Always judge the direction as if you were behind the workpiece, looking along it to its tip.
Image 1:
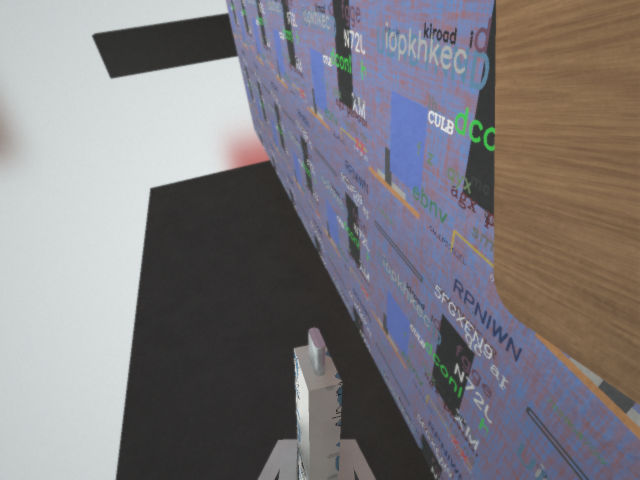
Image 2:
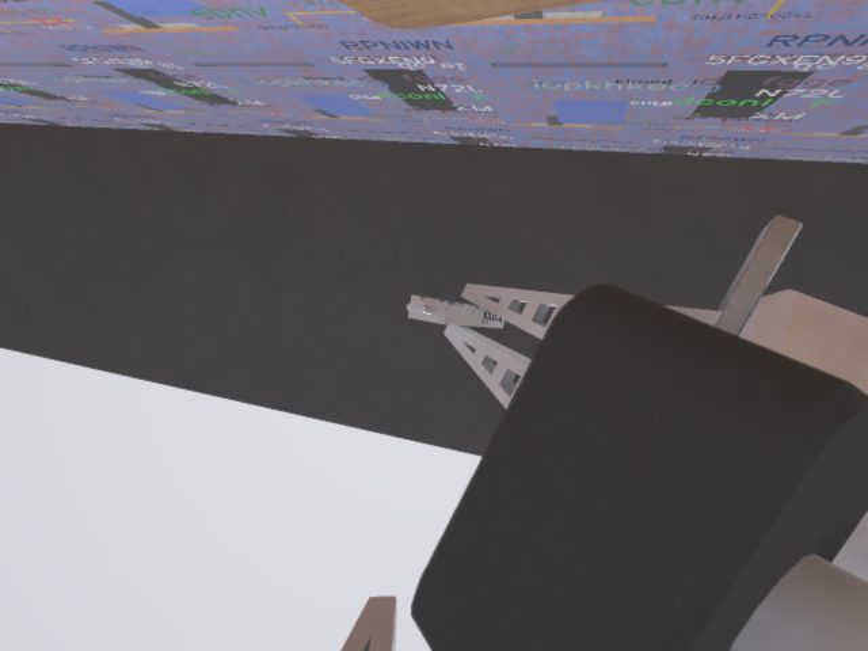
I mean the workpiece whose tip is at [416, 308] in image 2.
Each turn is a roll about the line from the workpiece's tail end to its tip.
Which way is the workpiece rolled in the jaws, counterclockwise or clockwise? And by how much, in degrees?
Clockwise, 16 degrees
